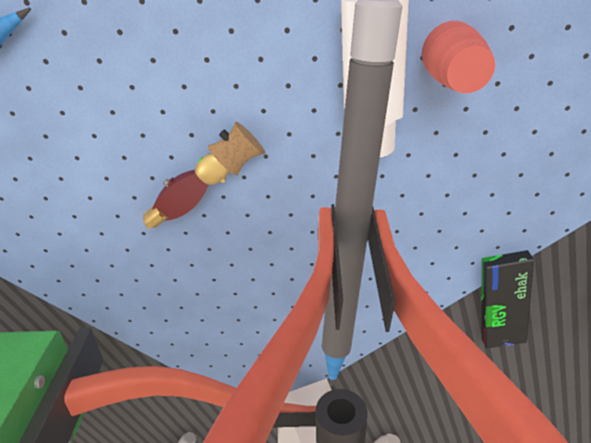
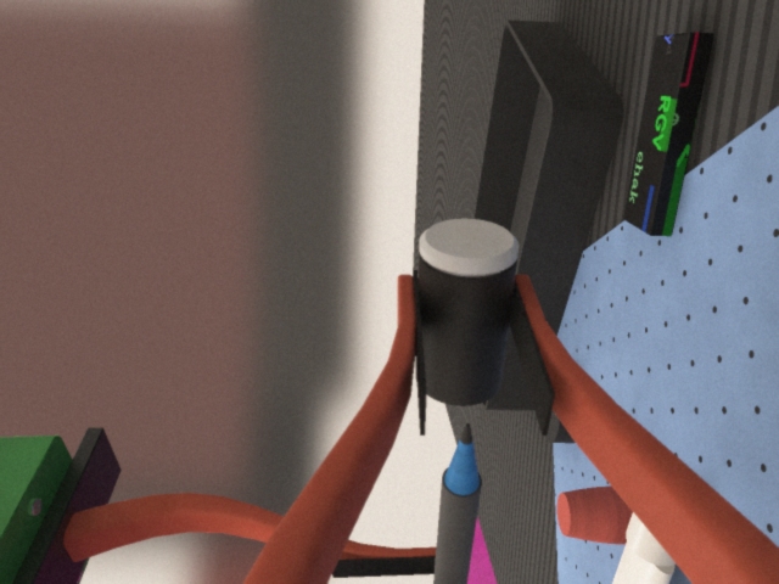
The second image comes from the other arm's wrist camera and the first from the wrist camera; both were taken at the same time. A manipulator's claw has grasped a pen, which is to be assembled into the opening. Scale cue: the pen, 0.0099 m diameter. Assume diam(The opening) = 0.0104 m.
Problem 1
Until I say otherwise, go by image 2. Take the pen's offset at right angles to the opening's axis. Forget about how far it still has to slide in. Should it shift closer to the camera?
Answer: No
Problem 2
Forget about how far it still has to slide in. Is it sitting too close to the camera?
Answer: Yes
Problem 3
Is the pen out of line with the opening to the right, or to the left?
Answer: right
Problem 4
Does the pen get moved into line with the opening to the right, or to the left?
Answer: left
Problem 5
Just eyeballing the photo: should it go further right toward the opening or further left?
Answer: It should go further left.
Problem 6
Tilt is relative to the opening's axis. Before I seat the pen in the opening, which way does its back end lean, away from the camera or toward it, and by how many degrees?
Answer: Away from the camera, by 4 degrees.
